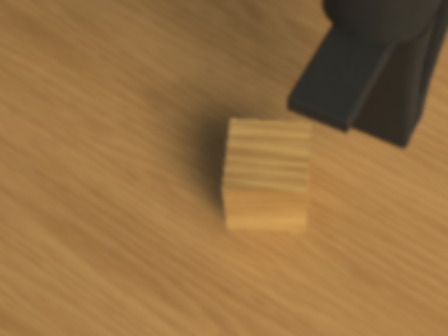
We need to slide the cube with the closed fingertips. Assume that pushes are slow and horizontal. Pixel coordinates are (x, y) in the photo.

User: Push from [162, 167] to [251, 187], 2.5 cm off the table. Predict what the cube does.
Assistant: It slides, and turns counterclockwise by about 35° (seen from above).
